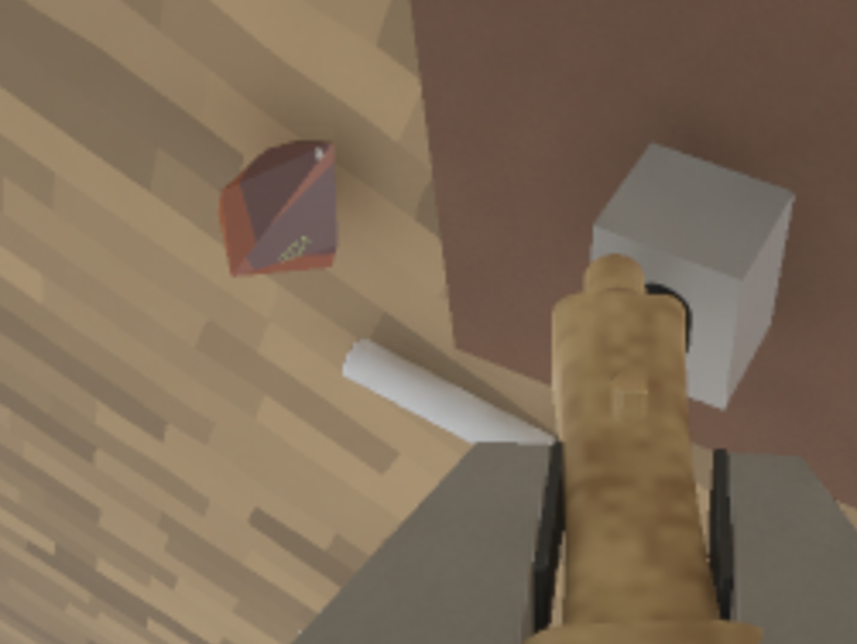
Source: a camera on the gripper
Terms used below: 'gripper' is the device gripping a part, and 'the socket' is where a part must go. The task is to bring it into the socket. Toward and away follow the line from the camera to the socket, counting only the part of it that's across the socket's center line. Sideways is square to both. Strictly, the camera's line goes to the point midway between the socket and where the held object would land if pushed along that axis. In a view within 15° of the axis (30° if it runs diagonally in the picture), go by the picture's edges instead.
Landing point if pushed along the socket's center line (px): (628, 270)
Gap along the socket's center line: 3.6 mm
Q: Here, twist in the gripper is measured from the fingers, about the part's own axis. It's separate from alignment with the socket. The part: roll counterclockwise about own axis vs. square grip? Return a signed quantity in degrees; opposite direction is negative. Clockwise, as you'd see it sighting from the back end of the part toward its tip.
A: -1
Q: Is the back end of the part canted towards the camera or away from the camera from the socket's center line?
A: Towards
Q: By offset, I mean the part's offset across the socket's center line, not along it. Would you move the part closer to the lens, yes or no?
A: No
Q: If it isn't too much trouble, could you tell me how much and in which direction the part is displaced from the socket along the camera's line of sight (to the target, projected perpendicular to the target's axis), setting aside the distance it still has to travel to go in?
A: 4.3 mm toward the camera
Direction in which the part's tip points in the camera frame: [-0.07, -0.71, 0.70]
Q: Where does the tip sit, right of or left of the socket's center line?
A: Left
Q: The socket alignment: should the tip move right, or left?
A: Right
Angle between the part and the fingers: 14 degrees
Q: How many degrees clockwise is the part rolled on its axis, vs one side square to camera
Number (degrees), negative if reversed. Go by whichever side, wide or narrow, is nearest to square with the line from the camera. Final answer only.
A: 5
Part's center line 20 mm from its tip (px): (623, 435)
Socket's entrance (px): (661, 322)
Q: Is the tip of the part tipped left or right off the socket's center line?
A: Left
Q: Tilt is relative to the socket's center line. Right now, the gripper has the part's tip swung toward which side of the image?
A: Left
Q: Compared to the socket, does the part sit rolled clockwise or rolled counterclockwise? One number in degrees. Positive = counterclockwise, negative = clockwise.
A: 1
